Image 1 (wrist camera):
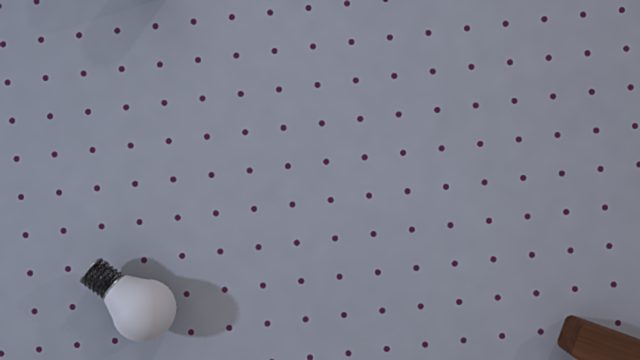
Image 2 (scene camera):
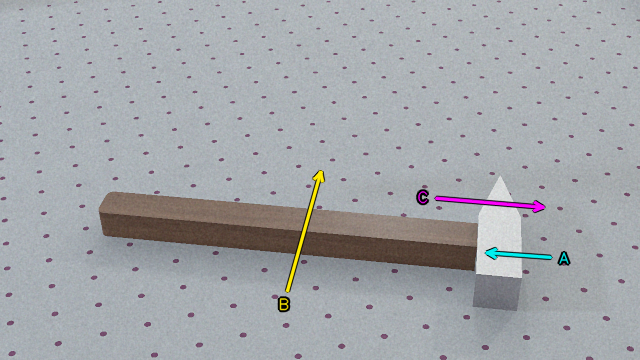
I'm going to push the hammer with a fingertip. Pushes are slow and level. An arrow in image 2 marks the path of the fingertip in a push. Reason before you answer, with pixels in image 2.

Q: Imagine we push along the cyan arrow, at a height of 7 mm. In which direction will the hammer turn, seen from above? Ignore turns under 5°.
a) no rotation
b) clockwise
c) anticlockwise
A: Center of mass: [467, 245]
Path: [550, 257] to [487, 252]
The line of the push goes through the center of mass.
That leaves almost no lever to turn it.
Answer: a
